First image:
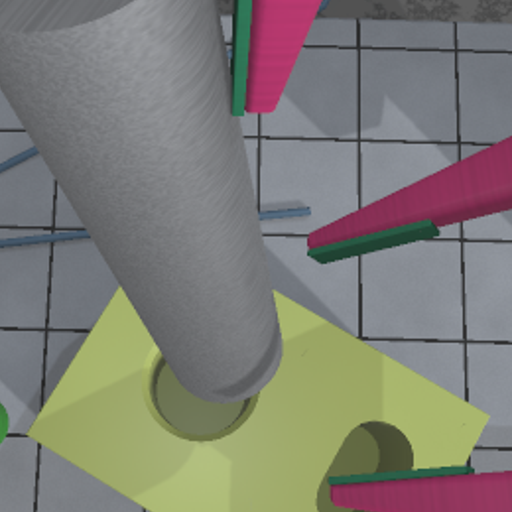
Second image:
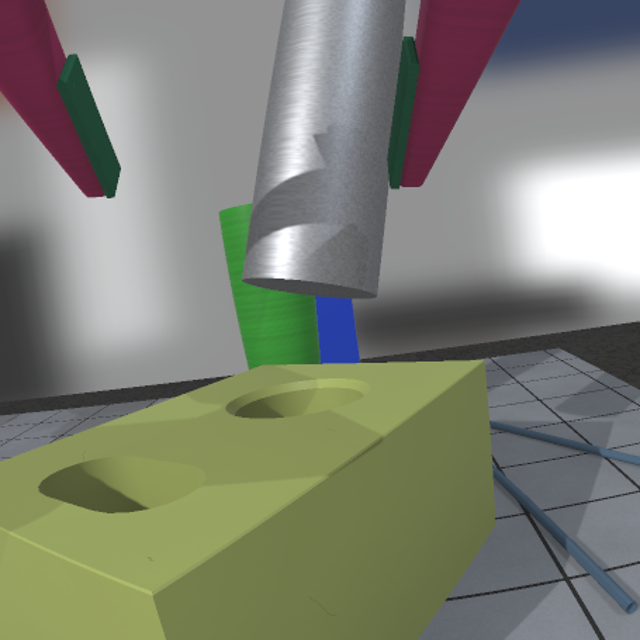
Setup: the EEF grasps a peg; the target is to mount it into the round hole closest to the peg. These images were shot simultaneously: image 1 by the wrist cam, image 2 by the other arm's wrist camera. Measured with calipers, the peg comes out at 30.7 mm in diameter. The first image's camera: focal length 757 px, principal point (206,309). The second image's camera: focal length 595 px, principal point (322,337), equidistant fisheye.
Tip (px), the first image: (225,348)
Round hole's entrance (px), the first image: (201,381)
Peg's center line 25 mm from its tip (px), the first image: (210,310)
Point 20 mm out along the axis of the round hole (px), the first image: (201,375)
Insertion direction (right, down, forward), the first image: [-0.01, 0.17, 0.99]
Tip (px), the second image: (309,289)
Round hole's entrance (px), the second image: (298,396)
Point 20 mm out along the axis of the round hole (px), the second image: (285,315)
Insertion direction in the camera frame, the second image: [0.14, 0.98, 0.14]
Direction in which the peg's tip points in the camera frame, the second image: [-0.12, 0.99, -0.02]
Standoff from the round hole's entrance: 26 mm
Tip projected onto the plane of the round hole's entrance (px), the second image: (325,399)
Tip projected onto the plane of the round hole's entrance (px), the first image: (222,358)
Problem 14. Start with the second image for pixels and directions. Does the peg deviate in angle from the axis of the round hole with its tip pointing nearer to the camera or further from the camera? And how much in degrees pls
9° nearer
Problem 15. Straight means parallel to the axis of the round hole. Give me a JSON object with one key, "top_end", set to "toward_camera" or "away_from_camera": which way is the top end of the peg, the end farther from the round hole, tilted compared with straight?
{"top_end": "away_from_camera"}
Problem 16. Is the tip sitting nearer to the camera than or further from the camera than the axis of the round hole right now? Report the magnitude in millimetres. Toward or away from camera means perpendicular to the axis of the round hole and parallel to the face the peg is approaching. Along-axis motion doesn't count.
7 mm nearer
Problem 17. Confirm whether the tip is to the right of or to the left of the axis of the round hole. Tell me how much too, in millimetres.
6 mm right
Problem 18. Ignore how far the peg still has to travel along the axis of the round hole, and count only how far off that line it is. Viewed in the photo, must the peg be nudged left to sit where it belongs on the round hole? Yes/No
Yes
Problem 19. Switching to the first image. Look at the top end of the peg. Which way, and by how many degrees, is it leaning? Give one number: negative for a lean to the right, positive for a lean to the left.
+10°
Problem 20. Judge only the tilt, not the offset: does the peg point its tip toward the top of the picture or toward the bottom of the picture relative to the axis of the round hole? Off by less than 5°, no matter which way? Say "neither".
Down
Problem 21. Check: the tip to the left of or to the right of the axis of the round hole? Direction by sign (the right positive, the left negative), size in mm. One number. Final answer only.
+7
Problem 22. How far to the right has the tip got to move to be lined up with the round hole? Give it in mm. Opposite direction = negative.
-7
